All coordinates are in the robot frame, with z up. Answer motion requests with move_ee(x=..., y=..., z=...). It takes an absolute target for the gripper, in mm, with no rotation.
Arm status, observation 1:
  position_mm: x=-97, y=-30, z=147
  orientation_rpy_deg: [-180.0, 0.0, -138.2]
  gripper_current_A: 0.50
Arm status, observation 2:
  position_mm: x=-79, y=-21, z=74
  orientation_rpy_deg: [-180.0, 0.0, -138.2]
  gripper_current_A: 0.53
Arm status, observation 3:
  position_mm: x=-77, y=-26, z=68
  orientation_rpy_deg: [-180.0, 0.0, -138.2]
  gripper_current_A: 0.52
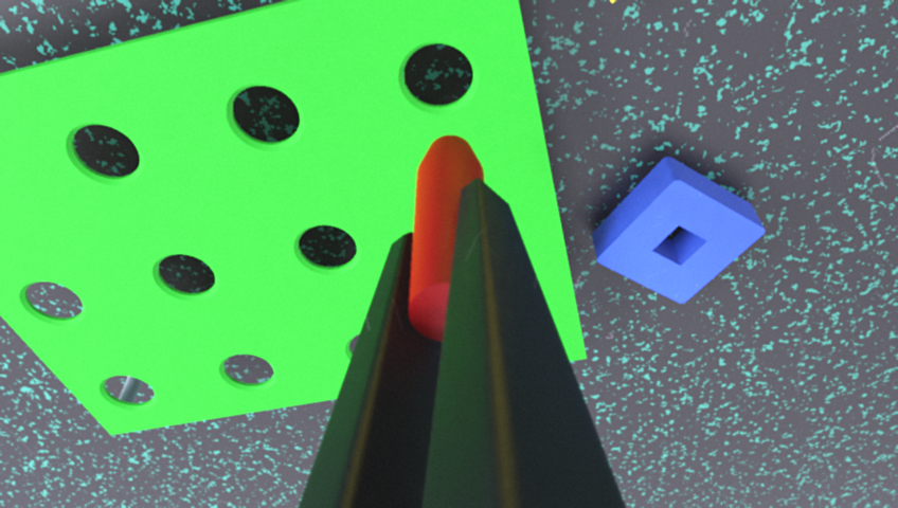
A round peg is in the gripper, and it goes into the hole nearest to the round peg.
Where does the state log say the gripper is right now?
x=-77, y=-26, z=68

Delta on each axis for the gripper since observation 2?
x=2, y=-5, z=-6

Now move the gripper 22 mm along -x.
move_ee(x=-99, y=-26, z=68)

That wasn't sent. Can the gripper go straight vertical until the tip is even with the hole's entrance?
move_ee(x=-77, y=-26, z=43)
